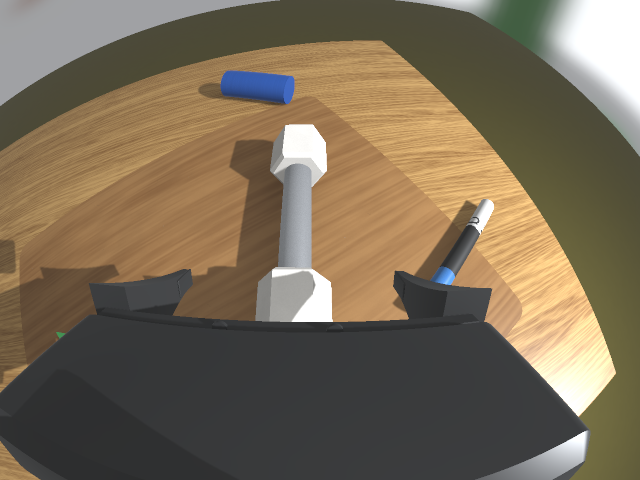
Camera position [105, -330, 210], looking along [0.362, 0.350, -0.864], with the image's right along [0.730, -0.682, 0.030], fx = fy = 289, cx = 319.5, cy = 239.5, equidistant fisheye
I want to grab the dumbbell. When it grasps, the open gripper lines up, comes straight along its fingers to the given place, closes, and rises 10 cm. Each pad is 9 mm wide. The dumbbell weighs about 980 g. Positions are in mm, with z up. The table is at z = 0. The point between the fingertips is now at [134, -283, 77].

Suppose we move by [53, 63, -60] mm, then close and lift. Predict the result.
It's held firmly, and lifts cleanly.

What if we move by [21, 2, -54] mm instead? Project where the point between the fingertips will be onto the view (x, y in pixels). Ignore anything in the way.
[316, 288]

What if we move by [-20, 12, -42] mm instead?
[257, 311]

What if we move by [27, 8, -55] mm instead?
[316, 277]

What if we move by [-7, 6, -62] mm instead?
[282, 312]

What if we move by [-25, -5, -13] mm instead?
[261, 324]

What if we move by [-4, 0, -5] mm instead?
[284, 287]

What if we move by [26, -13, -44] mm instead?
[337, 293]
